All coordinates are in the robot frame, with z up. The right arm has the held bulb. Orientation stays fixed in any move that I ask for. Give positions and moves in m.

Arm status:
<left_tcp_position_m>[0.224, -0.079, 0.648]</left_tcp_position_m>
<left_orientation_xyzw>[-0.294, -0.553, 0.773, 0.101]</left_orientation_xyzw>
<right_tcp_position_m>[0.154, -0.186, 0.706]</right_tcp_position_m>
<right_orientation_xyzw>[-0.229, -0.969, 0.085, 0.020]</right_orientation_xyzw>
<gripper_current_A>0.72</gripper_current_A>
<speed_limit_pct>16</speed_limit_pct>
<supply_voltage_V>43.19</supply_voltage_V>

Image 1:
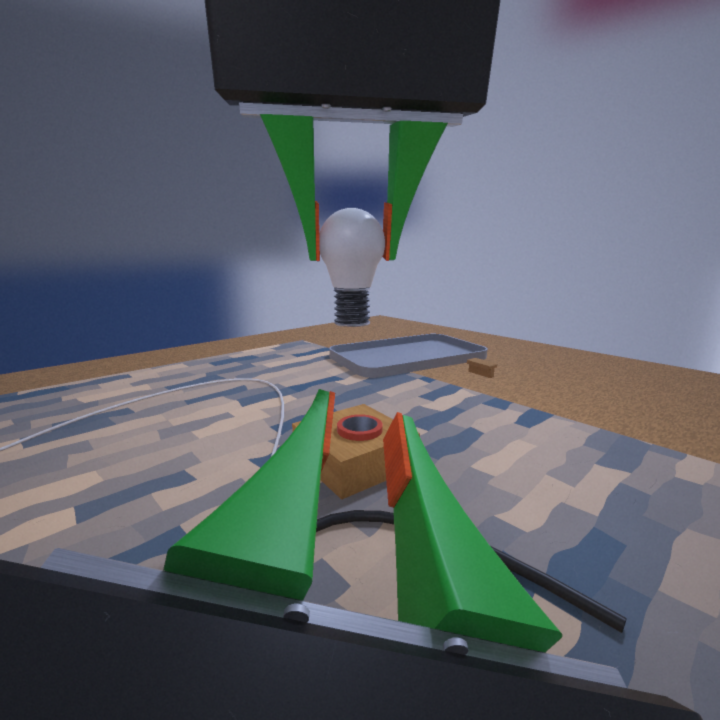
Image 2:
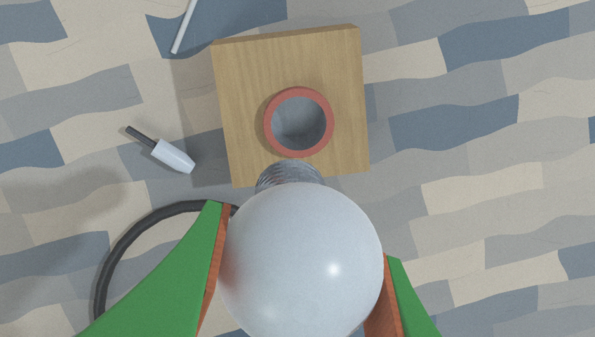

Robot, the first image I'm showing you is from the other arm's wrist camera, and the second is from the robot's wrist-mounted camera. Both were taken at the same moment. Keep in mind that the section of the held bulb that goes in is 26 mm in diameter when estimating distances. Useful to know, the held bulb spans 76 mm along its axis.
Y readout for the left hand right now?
-0.079

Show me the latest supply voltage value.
43.19 V
